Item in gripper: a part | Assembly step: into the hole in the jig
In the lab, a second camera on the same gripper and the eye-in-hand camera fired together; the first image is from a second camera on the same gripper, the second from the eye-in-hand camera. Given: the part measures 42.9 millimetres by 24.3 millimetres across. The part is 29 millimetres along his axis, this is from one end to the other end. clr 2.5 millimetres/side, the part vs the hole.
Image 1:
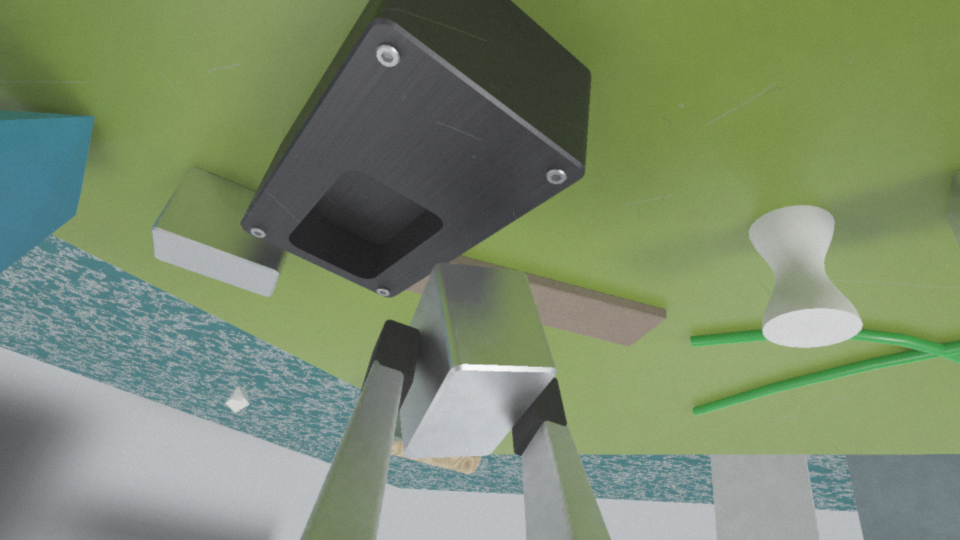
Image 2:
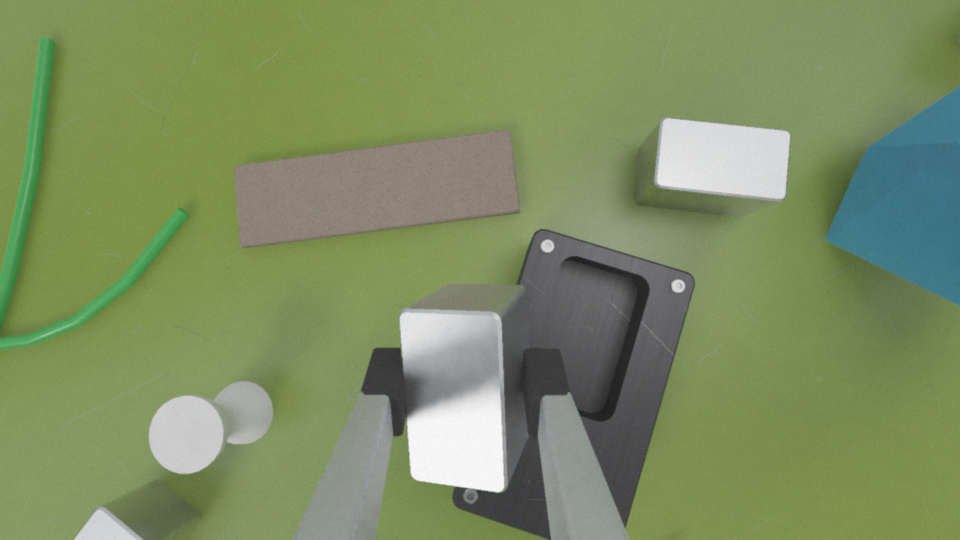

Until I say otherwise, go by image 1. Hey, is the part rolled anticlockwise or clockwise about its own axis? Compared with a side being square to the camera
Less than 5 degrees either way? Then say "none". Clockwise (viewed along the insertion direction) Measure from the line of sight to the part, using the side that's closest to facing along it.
clockwise
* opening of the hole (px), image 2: (587, 337)
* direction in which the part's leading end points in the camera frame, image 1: [-0.18, -0.74, 0.65]
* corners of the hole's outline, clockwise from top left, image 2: (564, 251), (653, 279), (610, 426), (520, 396)
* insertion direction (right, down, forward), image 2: [0.04, 0.08, 1.00]
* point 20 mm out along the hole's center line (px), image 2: (599, 341)
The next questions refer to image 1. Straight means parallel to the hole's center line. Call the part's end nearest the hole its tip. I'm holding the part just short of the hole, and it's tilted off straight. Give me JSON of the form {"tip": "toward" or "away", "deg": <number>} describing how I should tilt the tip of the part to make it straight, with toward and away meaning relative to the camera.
{"tip": "toward", "deg": 14}
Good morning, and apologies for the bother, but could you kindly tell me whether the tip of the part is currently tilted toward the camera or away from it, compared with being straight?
Away
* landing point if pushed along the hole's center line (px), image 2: (489, 353)
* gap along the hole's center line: 19 mm
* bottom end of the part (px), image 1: (456, 318)
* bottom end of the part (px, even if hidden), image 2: (487, 358)
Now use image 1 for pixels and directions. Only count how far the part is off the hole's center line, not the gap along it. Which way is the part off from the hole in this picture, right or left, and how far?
Right, 31 mm
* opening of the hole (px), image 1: (360, 232)
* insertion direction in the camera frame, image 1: [0.16, -0.84, 0.53]
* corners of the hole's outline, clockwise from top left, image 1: (349, 164), (450, 222), (368, 282), (283, 241)
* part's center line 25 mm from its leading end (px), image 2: (457, 395)
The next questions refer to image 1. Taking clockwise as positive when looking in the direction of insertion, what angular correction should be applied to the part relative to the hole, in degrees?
17°
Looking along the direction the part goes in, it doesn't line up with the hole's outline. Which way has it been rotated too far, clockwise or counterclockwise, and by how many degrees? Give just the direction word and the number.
counterclockwise 17
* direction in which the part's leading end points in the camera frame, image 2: [0.29, -0.18, 0.94]
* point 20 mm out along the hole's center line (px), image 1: (339, 293)
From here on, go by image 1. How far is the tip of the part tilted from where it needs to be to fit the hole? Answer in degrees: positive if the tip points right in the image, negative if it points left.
-16°
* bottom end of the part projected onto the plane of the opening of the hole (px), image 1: (468, 258)
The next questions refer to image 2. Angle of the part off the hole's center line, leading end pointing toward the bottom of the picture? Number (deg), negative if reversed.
-15
